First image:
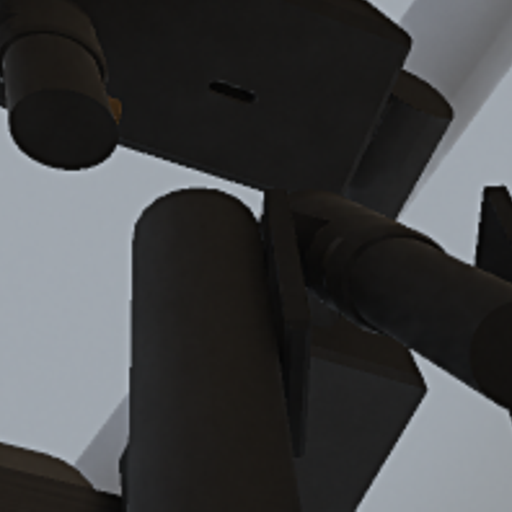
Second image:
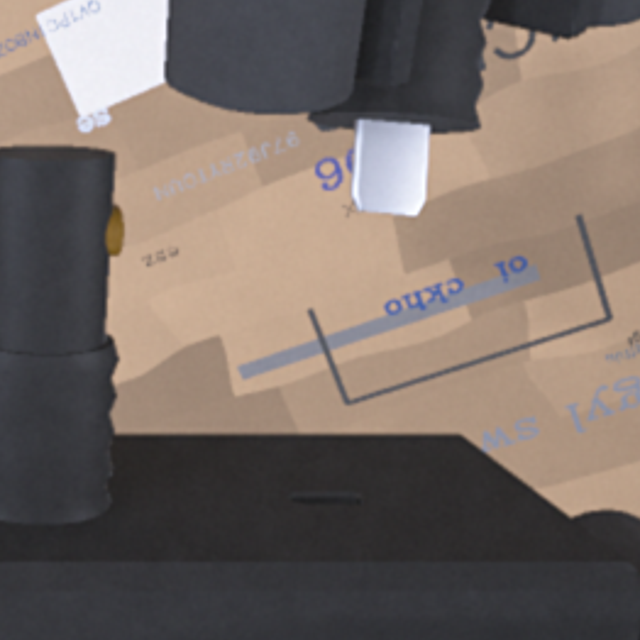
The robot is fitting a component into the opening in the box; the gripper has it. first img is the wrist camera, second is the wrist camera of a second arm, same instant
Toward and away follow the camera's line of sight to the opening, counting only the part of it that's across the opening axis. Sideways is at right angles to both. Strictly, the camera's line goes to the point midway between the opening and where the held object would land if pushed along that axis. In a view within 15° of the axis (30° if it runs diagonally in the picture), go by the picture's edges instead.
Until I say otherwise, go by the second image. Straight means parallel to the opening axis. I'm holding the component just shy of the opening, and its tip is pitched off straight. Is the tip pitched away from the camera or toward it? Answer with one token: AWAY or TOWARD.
TOWARD
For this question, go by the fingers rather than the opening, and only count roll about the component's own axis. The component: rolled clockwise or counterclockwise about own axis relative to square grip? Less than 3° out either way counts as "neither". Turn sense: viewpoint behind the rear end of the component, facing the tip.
clockwise
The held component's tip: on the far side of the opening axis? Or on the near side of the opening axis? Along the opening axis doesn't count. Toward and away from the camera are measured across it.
near side
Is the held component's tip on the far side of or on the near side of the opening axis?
near side
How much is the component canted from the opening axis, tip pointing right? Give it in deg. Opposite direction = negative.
3
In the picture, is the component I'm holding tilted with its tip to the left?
No
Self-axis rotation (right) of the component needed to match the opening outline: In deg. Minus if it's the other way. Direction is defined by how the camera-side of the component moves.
-2
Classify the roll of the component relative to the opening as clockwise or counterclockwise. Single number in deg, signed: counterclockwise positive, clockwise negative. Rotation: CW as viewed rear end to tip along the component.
2
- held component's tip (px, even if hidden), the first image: [283, 220]
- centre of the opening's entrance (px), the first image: [233, 92]
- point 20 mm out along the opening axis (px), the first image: [280, 166]
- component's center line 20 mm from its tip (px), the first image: [399, 283]
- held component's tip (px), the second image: [386, 213]
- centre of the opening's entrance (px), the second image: [328, 498]
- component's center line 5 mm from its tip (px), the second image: [390, 145]
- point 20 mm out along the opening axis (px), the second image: [355, 265]
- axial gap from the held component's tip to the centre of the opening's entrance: 25 mm
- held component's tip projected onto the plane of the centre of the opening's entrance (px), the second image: [349, 518]
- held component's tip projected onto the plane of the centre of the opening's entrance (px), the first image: [223, 118]
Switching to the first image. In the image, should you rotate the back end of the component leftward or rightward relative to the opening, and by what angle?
Leftward, 16°
